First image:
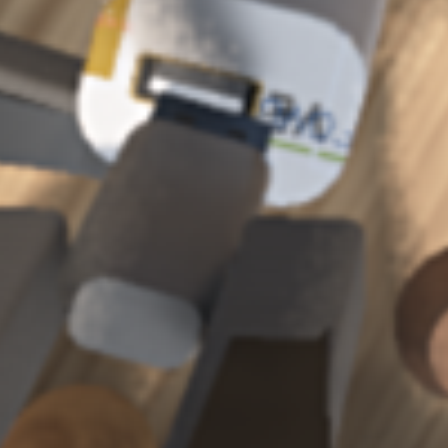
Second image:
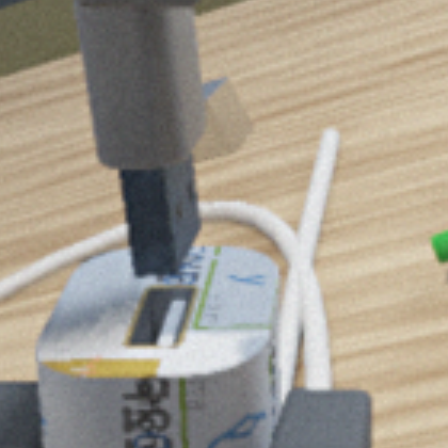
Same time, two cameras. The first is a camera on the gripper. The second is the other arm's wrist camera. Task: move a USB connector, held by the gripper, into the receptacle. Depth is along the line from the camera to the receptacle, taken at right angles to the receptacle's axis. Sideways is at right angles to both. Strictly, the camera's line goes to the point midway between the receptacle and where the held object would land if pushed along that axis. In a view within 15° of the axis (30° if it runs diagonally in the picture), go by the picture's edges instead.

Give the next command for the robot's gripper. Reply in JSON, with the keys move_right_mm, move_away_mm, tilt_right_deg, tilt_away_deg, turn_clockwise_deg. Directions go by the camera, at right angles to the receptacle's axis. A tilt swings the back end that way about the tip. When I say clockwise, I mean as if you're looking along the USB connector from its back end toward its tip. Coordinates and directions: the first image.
{"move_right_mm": -2.9, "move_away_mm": 0.0, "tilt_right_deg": -1, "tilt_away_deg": 5, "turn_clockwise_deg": -4}
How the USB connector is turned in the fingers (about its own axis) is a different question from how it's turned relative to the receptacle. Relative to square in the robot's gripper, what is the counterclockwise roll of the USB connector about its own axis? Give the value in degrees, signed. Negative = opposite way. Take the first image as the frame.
-17
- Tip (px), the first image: (212, 125)
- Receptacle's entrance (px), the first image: (196, 90)
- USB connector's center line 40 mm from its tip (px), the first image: (138, 315)
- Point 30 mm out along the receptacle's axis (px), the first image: (130, 233)
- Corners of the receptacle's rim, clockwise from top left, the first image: (143, 54), (260, 84), (249, 126), (132, 96)
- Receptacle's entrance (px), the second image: (163, 315)
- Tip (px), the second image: (169, 252)
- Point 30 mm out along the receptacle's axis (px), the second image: (148, 40)
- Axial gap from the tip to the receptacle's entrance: 5.8 mm
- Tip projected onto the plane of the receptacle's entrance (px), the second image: (171, 302)
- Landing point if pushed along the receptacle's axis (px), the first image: (222, 101)
